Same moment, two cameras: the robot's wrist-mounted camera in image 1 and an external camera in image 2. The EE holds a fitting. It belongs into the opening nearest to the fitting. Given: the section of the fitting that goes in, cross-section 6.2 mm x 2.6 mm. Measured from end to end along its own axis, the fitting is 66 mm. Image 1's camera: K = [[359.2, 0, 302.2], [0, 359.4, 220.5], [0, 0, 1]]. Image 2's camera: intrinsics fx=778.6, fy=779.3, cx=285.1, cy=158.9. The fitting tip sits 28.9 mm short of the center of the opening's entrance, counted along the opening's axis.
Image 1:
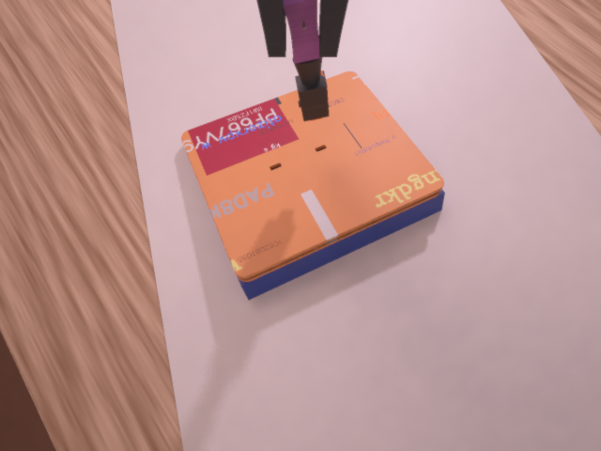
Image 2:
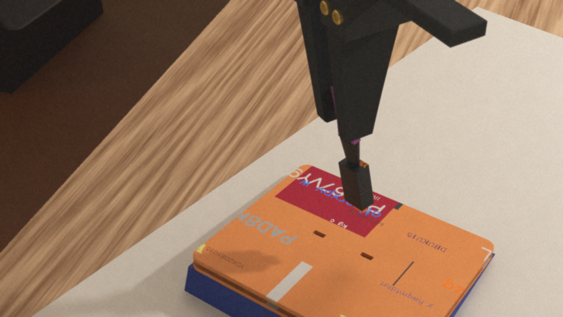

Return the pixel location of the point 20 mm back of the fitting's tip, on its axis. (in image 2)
[355, 175]

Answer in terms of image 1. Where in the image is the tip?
[315, 117]

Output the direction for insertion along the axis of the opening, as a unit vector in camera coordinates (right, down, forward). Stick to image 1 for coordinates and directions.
[0.05, 0.48, 0.88]

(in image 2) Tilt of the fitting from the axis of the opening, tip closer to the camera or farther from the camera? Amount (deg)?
5° farther

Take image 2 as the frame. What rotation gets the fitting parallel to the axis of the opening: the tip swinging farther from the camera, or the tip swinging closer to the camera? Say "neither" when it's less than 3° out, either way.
closer

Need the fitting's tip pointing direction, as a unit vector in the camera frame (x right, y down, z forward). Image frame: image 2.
[0.17, 0.79, 0.59]

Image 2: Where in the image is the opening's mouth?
[366, 256]

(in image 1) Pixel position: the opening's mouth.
[320, 148]

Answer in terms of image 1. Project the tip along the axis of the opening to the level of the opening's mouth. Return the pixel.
[316, 155]

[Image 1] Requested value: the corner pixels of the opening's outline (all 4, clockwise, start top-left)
[314, 148], [324, 144], [327, 148], [316, 152]

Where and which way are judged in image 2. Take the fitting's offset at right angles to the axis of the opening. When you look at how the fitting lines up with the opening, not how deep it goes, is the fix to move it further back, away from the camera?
Yes

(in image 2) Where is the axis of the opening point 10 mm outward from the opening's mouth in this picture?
[368, 240]

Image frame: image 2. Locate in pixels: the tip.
[360, 209]

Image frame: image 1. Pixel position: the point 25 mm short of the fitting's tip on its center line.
[311, 84]

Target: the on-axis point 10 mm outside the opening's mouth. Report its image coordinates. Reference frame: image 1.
[320, 136]

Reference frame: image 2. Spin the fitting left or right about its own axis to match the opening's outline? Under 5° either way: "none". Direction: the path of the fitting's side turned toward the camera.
right

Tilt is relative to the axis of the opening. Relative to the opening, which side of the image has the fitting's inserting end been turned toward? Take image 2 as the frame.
Right

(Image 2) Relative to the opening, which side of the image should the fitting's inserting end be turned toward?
Left

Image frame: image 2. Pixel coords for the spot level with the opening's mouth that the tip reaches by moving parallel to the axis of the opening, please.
[355, 256]
